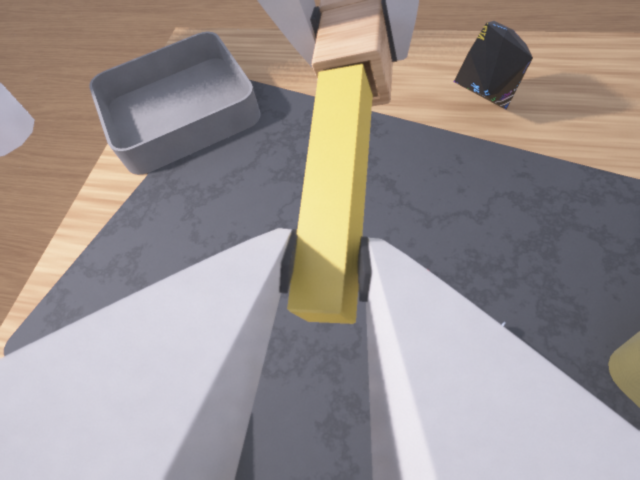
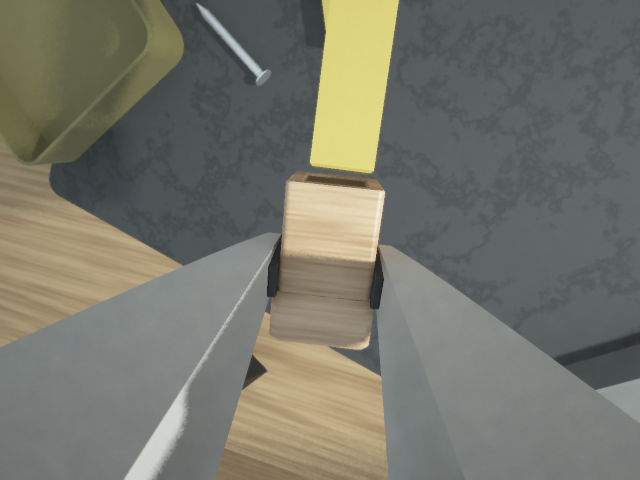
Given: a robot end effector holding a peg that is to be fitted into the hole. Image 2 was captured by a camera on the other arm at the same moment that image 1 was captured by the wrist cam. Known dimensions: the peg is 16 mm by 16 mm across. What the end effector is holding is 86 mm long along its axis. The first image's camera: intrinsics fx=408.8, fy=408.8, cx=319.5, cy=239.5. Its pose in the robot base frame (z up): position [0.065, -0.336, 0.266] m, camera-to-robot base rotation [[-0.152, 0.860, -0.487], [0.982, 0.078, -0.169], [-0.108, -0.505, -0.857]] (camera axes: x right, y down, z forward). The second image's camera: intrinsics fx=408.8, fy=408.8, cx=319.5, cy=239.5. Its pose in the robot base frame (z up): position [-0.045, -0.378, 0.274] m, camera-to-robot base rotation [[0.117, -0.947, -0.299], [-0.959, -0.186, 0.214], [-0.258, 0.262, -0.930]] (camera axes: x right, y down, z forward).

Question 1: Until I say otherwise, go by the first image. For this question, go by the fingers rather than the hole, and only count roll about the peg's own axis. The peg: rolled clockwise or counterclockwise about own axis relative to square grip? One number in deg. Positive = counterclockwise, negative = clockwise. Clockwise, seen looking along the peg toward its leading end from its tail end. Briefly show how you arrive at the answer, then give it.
Across its leading end, its midline runs from [327, 85] to [366, 79]
Square in the fingers, that would run from [326, 80] to [366, 84]
So it's rolled about 20° counterclockwise
Answer: 20

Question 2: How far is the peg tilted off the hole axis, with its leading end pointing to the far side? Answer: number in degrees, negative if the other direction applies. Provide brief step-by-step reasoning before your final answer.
Leading end at [346, 82]
50 mm back along its center line: [334, 205]
If it were straight, that would be at [331, 195]
The difference has a component of 11.4 px to the far side
At about 1.76 px/mm, that's 11.4 / 1.76 = 6.5 mm
Its tail end leans asin(6.5 / 50) = 7° that way, so its leading end points to the near side
Answer: -7

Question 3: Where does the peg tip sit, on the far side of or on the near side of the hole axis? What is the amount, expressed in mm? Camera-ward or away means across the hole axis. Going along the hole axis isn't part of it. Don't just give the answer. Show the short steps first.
The first image: leading end at [346, 82], hole at [352, 84]
The second image: leading end at [341, 170], hole at [336, 180]
Let g be the gap along the axis, d the offset away from the first image's camera, and s the offset to the right in the first image
s ≈ -2.2 mm
In the first image it looks -0.2 mm out along the axis: 0.65 g + 0.76 d + 0.01 s = -0.2
In the second image it looks 2.7 mm out along the axis: 0.99 g + 0.11 d + 0.04 s = 2.7
Solving: g = 3.1 mm, d = -2.9 mm
Answer: 2.9 mm to the near side

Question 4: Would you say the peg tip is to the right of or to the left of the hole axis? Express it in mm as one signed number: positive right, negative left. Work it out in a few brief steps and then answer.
Leading end at [346, 82], hole at [352, 84]
Gap along the axis ≈ 3.1 mm
Pushed straight in, it lands at [347, 76]
Its miss has a component of 5.9 px left
Scale that way ≈ 2.68 px/mm
Offset = 5.9 / 2.68 = 2.2 mm
Answer: -2.2

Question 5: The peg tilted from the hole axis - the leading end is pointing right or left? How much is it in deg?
1° left

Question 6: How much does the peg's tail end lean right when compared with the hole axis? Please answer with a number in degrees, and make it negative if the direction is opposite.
1
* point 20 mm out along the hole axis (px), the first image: [347, 123]
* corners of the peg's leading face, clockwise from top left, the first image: [321, 71], [361, 64], [370, 93], [333, 98]
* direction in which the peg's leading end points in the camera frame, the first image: [0.10, -0.93, 0.35]
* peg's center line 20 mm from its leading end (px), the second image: [351, 93]
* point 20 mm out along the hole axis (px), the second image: [344, 104]
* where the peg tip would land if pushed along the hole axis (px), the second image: [339, 182]

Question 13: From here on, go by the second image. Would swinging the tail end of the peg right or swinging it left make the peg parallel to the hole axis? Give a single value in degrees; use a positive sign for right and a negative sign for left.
-1
